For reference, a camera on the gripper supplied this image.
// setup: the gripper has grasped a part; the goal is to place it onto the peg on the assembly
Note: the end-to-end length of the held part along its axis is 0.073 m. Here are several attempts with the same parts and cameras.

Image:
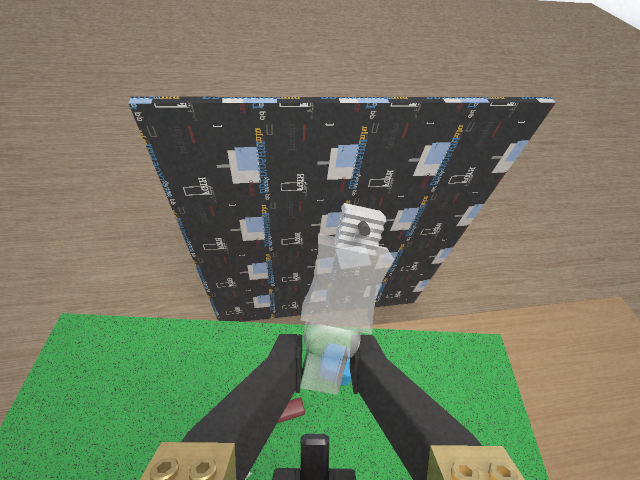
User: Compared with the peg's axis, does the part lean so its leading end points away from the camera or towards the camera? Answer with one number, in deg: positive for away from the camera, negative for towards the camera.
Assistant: 4
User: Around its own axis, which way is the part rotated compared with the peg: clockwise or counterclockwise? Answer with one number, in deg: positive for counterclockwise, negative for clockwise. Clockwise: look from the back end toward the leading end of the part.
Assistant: 0
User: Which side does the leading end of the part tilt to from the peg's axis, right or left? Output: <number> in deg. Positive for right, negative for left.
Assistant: -11
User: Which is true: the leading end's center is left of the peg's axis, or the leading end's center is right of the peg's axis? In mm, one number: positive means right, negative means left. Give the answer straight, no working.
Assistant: 1.1
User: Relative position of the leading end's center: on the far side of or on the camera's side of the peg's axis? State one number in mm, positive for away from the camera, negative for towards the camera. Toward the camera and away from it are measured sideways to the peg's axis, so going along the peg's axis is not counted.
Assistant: 11.9
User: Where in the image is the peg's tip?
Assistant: (315, 436)
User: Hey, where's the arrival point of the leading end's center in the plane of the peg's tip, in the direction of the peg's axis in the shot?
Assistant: (318, 413)

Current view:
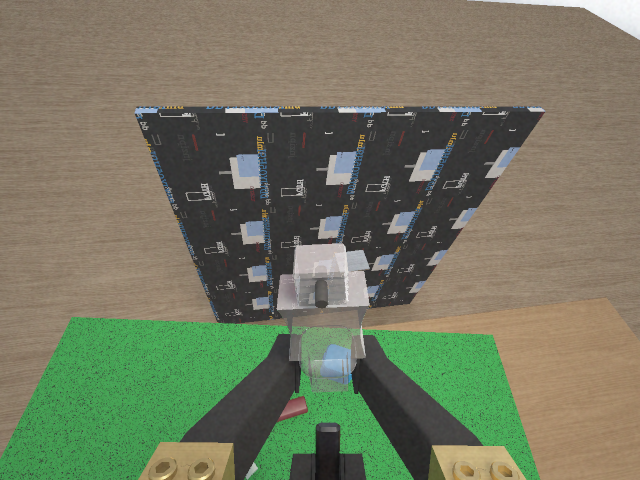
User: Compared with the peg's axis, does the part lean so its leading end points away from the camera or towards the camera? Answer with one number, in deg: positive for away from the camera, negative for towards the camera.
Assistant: 30
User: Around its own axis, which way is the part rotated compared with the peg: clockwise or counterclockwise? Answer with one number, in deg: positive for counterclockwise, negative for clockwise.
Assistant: -1
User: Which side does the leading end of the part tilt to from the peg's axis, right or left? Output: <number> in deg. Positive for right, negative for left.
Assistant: 3
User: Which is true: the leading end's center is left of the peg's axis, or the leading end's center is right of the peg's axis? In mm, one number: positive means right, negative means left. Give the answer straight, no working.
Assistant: 0.2
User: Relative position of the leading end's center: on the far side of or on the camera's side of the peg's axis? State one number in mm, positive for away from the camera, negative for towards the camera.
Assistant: -1.9
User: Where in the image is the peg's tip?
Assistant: (328, 424)
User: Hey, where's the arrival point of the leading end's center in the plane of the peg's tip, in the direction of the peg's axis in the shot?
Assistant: (328, 428)

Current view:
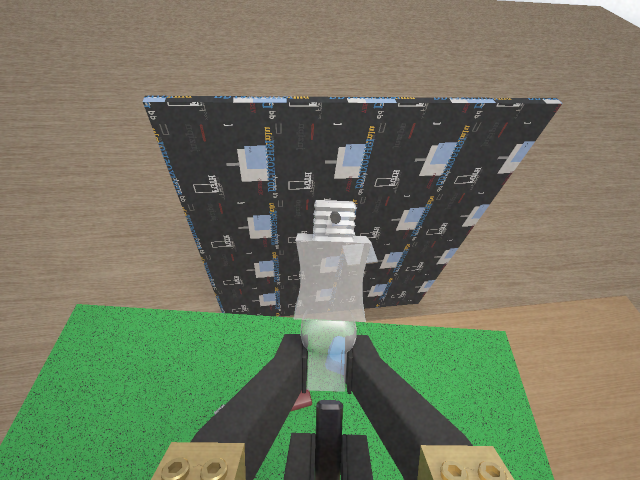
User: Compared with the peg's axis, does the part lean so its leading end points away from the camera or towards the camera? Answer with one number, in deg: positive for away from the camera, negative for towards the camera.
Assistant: -1
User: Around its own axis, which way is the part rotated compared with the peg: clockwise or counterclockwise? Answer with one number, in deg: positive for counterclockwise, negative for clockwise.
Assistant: 1
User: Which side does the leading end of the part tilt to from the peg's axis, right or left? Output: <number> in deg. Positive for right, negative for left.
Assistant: -1
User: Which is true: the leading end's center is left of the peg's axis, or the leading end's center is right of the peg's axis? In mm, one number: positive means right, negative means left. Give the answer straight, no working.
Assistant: -2.0
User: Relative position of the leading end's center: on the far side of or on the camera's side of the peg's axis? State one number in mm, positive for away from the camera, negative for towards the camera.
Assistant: -0.1
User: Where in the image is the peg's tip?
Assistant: (329, 402)
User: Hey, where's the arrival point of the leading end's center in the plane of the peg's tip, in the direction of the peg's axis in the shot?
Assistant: (324, 402)

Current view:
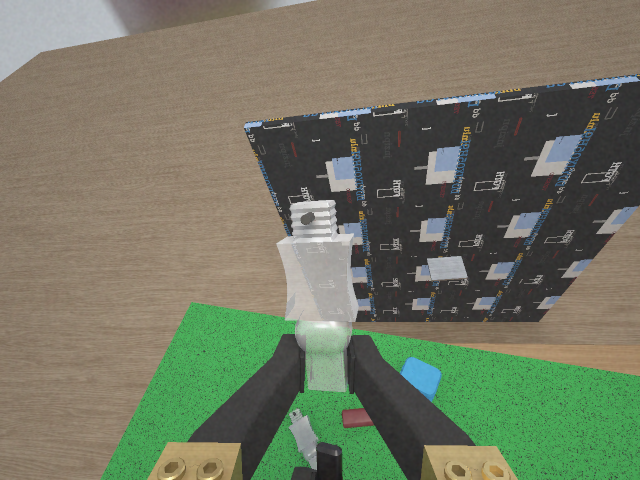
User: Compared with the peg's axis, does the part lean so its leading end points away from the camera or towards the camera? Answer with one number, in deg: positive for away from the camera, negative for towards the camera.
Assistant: 0
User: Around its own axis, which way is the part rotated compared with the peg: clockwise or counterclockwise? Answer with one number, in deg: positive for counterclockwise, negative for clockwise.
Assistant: 7
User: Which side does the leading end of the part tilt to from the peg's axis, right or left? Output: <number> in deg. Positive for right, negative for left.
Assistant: 3
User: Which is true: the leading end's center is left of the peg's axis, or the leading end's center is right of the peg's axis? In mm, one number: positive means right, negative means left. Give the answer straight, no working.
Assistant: 0.7
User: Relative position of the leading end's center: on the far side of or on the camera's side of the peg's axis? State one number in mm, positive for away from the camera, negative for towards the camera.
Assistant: 2.0
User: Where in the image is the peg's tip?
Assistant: (328, 446)
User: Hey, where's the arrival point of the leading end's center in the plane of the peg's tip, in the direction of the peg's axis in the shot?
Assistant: (330, 442)

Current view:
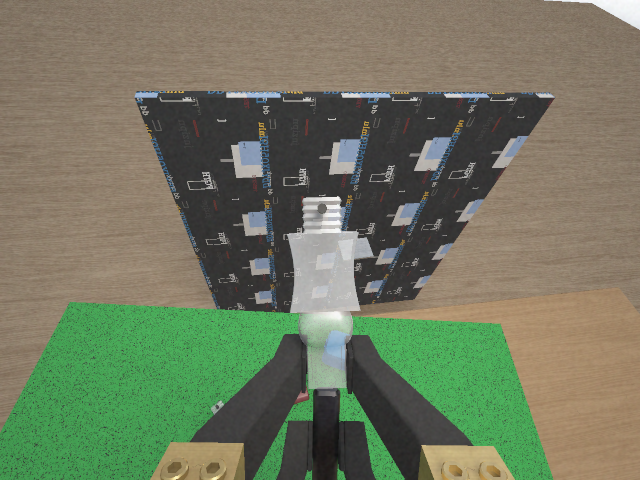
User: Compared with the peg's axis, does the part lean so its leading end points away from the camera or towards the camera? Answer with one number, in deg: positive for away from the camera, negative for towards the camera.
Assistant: -9
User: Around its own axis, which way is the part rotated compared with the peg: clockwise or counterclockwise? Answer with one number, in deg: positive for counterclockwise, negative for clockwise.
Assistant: 0
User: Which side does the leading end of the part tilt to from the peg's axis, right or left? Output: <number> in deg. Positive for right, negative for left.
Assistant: 3
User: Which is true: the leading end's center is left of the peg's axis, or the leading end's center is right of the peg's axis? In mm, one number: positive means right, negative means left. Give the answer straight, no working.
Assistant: 0.1
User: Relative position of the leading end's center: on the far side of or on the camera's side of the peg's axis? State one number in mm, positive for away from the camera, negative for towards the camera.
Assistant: -1.7
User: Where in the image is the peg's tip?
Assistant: (326, 389)
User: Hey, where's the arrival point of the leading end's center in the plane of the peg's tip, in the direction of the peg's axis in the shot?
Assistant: (327, 391)

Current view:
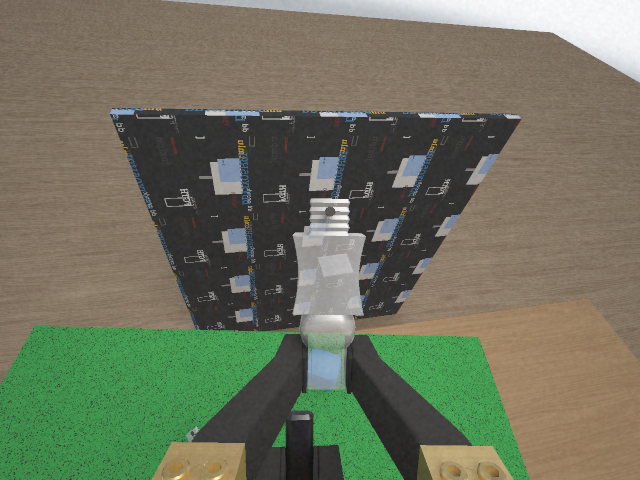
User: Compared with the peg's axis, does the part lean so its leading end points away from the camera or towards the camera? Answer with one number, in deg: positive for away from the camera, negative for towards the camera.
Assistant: -3
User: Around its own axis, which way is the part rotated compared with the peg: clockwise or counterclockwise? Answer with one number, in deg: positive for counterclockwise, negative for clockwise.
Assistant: -3
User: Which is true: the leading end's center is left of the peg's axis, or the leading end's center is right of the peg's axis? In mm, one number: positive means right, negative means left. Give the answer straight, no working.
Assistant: 10.3
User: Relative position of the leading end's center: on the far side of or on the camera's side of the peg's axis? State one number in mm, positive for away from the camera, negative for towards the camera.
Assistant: 3.2
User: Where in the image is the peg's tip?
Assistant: (299, 412)
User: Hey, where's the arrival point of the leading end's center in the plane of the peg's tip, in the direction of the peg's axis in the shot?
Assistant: (325, 407)

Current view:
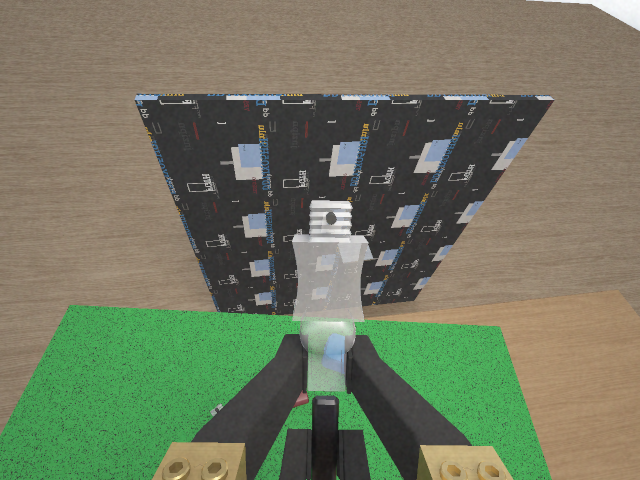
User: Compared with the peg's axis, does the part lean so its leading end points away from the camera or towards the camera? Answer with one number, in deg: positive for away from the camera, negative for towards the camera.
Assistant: 0
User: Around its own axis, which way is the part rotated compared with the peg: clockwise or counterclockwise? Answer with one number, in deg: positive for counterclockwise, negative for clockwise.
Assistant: 0
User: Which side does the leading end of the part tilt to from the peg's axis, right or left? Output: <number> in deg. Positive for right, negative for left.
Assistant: 0
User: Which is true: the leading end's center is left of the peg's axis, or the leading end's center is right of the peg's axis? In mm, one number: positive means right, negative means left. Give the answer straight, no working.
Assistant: 0.0
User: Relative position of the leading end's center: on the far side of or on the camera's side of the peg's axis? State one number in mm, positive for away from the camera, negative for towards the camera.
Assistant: 0.0
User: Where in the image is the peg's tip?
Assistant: (325, 397)
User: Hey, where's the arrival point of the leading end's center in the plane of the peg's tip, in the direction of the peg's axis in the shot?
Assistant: (325, 397)

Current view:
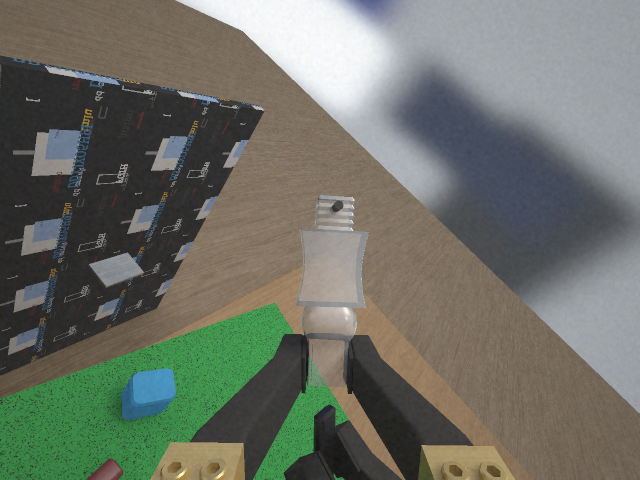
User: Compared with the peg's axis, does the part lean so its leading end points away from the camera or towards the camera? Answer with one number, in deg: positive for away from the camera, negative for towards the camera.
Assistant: -15
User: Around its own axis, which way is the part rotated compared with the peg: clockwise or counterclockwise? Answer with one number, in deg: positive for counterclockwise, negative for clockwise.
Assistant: -45
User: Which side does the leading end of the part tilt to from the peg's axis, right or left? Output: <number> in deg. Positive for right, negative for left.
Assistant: -1
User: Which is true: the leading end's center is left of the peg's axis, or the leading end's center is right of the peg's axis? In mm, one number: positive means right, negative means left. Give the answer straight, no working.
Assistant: 0.0
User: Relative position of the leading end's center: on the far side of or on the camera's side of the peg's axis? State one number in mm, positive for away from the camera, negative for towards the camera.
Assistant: -0.4
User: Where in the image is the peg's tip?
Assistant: (325, 410)
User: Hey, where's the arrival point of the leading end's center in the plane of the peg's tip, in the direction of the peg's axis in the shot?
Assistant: (324, 411)
